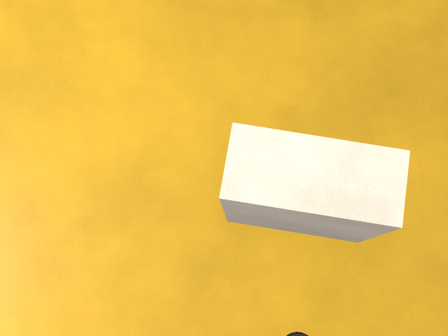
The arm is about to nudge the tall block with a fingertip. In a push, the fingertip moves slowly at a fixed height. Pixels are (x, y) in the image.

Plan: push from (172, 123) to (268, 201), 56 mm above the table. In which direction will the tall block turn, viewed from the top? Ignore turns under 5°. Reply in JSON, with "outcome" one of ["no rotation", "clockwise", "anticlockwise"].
{"outcome": "anticlockwise"}

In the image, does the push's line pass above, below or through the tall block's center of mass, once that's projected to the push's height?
Below it

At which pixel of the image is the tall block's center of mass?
(304, 191)

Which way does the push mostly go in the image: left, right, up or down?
right
